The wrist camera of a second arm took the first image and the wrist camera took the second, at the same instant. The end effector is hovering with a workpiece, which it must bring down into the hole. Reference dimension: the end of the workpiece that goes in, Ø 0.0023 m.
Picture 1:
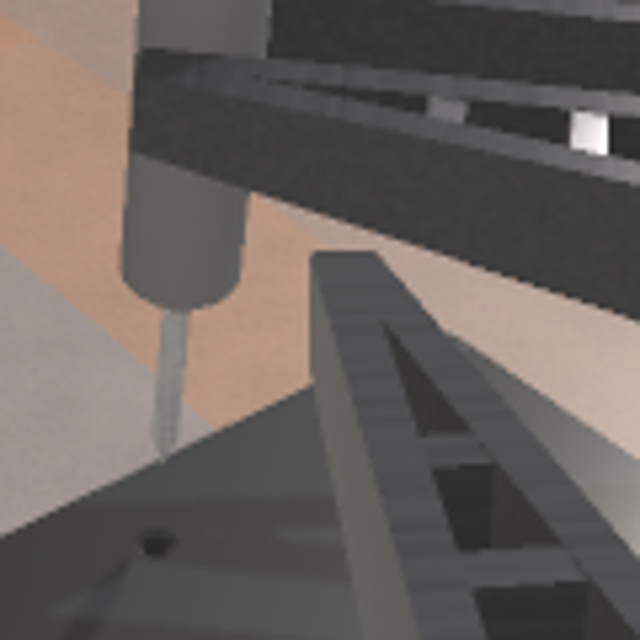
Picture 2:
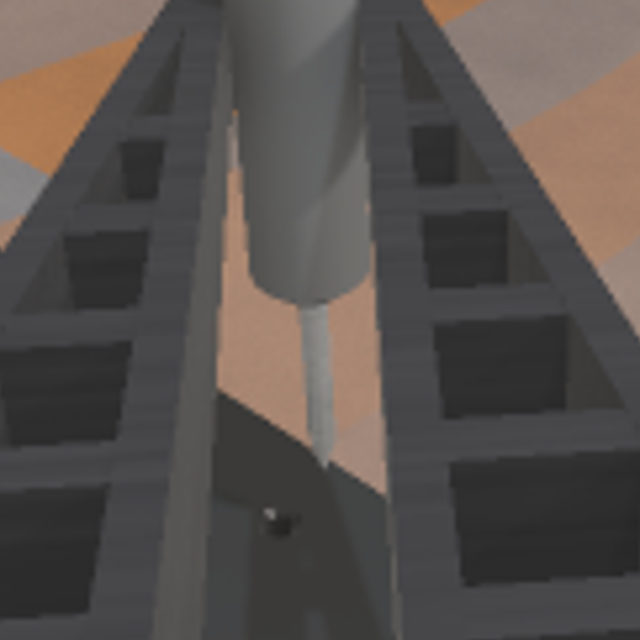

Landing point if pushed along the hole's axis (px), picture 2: (320,521)
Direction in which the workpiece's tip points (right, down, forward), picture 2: [0.01, 0.87, 0.49]
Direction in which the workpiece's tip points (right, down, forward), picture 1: [-0.08, 0.74, 0.67]
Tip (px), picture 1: (162,462)
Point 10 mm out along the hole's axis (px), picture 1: (157,452)
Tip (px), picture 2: (324,467)
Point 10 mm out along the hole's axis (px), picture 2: (285,430)
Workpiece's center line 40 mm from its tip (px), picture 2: (296,66)
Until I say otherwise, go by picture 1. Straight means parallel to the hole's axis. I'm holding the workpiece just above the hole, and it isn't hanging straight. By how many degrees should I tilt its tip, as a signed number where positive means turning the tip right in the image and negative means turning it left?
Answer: 3°
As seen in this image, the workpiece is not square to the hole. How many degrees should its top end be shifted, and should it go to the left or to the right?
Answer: 3 degrees, to the left
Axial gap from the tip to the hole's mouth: 6.1 mm
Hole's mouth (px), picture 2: (280,521)
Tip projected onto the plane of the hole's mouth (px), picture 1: (161,516)
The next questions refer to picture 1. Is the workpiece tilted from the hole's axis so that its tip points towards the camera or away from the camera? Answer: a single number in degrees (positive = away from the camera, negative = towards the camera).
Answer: 6
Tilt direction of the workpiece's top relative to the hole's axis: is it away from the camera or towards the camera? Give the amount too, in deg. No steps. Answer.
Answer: Towards, 6°
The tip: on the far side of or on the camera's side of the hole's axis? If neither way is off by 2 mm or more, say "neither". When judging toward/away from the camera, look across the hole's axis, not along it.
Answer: Far side
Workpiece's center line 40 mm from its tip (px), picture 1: (197,82)
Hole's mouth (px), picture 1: (156,542)
